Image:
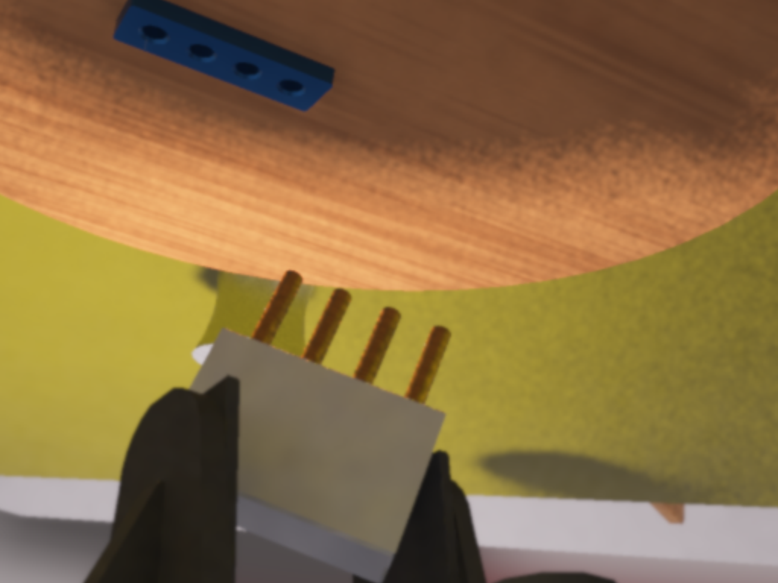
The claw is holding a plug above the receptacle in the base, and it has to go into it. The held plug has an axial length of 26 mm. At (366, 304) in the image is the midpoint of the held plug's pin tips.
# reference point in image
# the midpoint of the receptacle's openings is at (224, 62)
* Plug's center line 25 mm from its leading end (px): (270, 516)
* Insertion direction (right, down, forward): [0.14, -0.96, 0.26]
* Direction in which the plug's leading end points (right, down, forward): [0.36, -0.76, 0.55]
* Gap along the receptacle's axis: 23.9 mm
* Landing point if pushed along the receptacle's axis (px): (395, 86)
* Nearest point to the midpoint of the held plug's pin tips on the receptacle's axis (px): (185, 278)
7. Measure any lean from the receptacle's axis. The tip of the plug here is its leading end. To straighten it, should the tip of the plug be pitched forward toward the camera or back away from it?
The tip should be pitched forward toward the camera.
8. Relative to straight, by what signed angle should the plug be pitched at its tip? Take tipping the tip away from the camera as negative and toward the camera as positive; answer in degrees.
+19°
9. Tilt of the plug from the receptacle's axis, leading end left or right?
Right
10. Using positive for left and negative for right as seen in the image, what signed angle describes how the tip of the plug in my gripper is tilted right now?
-15°
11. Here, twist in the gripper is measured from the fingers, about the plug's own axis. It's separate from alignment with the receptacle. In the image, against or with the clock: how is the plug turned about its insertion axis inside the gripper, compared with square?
against the clock
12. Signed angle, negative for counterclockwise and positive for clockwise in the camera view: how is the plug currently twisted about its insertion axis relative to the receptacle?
-24°
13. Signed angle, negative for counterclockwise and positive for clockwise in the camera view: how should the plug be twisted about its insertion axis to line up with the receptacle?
24°
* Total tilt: 24°
